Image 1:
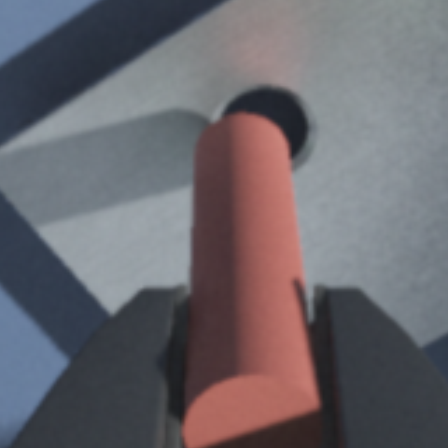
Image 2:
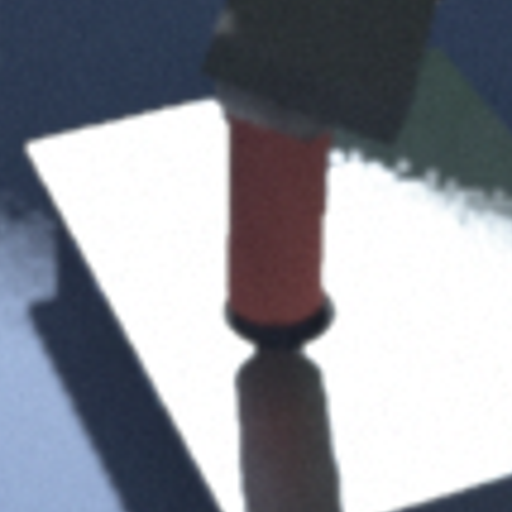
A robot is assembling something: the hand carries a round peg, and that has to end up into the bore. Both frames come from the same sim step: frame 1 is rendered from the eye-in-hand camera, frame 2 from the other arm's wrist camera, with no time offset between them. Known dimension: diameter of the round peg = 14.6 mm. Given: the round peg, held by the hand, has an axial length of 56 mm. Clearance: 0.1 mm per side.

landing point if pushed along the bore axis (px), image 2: (273, 328)

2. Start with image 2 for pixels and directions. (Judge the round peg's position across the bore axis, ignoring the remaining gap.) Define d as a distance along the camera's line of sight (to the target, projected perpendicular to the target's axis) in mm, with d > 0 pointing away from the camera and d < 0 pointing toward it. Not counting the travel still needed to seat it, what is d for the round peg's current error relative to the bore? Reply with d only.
-4
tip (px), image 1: (240, 155)
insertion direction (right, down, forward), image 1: [-0.02, -0.36, 0.93]
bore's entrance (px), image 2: (279, 311)

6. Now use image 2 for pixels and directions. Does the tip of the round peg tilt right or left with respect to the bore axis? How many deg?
left, 1°

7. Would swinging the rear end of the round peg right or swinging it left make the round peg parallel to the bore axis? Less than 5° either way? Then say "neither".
neither
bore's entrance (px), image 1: (263, 133)
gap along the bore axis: 7 mm
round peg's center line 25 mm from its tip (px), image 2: (278, 149)
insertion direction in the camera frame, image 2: [-0.01, 0.81, 0.59]
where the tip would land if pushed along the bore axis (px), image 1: (240, 133)
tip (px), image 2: (274, 290)
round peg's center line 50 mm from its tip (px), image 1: (251, 389)
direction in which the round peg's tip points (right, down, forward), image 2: [-0.03, 0.81, 0.58]
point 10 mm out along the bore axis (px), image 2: (279, 259)
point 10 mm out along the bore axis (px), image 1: (265, 164)

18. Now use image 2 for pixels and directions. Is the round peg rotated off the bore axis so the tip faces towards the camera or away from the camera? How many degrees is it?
towards, 1°
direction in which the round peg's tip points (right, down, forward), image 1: [-0.03, -0.37, 0.93]

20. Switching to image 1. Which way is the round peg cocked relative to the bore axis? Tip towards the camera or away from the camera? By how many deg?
towards, 1°
